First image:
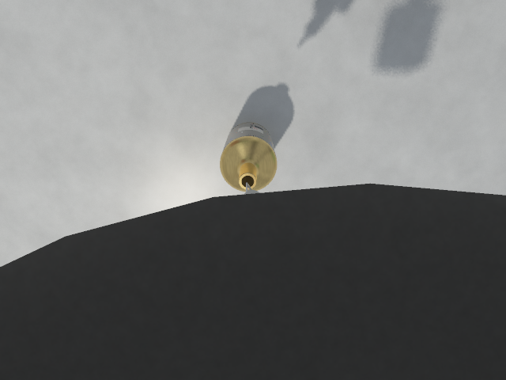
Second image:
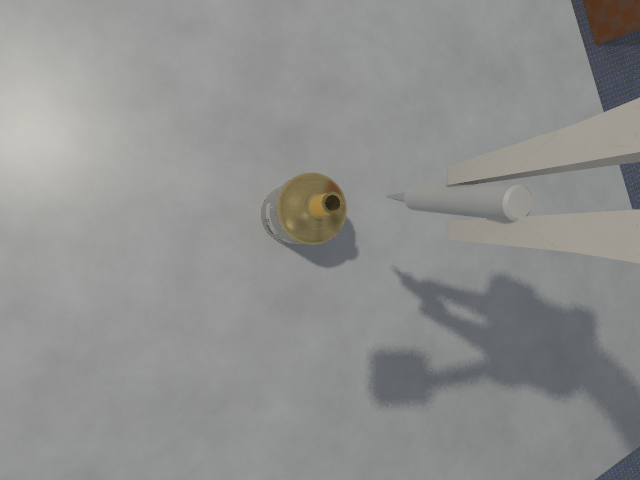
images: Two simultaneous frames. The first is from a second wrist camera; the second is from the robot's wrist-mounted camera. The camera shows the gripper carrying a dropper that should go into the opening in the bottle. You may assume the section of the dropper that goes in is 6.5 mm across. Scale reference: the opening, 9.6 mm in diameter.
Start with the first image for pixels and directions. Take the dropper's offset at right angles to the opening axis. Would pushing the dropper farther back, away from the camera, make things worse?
No
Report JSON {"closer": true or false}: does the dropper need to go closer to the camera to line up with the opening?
{"closer": false}
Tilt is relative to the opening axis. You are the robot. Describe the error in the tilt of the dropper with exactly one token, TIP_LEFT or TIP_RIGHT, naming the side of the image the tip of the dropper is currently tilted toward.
TIP_LEFT
